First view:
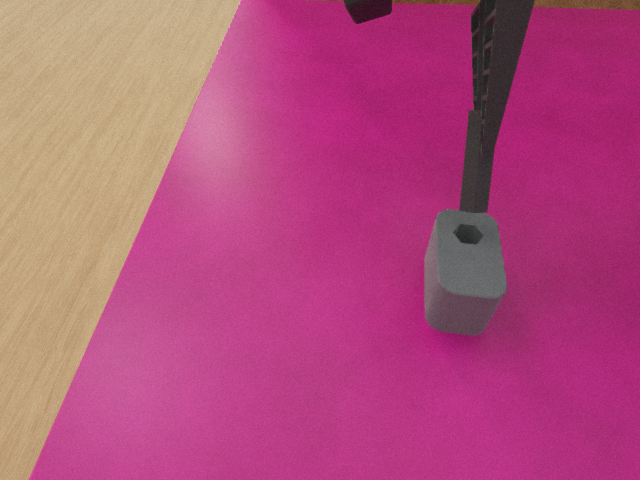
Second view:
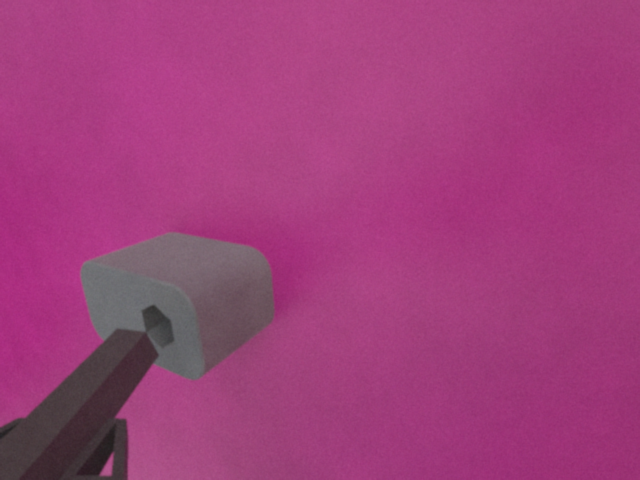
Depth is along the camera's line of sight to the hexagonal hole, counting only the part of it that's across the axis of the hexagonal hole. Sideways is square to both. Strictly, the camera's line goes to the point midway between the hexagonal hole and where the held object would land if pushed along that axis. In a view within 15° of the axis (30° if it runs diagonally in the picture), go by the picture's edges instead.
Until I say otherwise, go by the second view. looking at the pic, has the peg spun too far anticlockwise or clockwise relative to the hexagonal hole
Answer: anticlockwise
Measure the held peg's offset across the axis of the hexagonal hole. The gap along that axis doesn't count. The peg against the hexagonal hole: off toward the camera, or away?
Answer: toward the camera
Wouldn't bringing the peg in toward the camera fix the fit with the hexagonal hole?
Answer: No
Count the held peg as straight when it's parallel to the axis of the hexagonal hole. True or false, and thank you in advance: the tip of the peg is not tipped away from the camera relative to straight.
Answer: False
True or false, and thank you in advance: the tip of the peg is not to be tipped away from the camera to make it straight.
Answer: True
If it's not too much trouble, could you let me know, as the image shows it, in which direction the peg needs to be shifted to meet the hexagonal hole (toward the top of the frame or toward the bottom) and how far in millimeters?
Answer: Toward the top of the frame, 2.6 mm
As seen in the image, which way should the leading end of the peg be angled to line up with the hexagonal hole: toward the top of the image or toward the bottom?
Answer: bottom
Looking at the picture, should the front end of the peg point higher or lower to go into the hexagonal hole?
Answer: lower
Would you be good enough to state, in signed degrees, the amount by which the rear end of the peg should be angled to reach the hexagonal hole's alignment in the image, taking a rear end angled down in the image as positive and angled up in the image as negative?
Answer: -13°
